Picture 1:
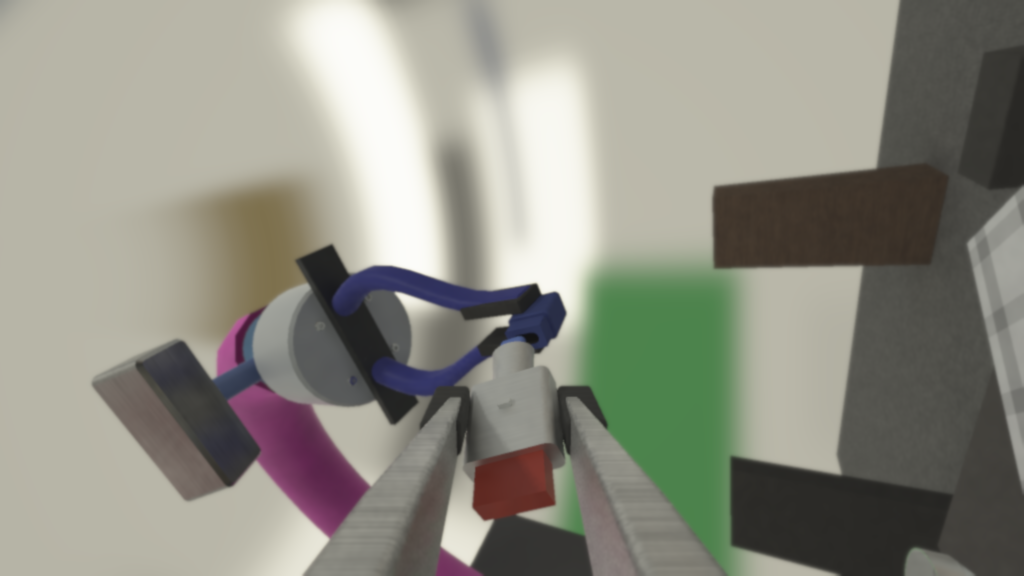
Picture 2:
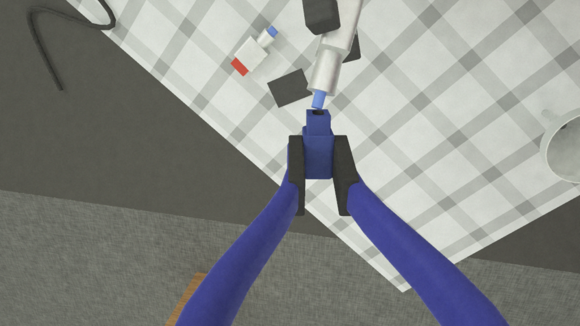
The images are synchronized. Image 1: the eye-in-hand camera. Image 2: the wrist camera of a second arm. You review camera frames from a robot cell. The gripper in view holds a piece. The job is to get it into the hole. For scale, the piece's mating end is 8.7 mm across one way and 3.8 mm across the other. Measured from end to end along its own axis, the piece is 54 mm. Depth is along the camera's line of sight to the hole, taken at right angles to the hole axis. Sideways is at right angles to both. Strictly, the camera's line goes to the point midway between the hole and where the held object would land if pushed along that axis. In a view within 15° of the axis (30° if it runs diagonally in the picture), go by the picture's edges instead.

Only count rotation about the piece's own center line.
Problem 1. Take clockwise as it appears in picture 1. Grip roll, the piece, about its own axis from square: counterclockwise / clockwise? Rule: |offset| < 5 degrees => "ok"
counterclockwise
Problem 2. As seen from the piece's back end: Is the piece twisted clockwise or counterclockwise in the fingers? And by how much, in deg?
counterclockwise, 23 degrees
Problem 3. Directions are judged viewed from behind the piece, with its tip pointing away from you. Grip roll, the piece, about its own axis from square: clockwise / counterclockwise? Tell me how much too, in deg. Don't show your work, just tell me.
counterclockwise, 23 degrees
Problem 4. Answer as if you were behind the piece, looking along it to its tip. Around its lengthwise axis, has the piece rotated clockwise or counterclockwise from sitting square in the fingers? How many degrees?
counterclockwise, 23 degrees
